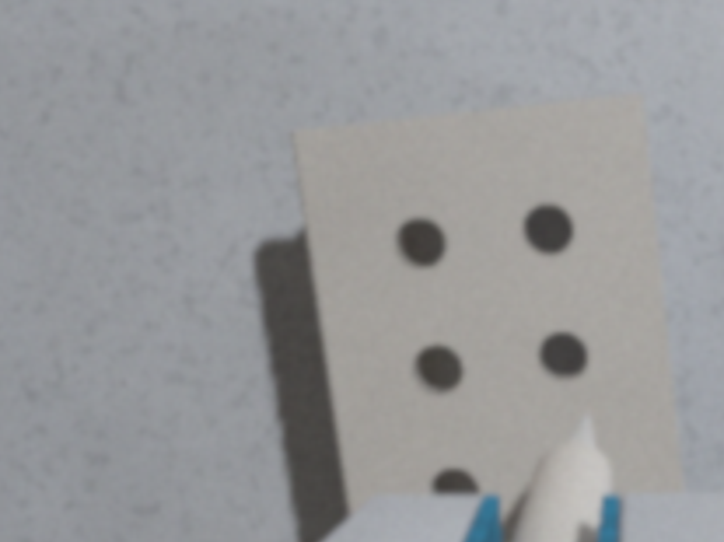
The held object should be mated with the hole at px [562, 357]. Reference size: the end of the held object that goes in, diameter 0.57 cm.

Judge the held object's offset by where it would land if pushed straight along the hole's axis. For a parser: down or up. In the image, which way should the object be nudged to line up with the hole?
up
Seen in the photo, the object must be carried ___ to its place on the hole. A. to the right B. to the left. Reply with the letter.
B
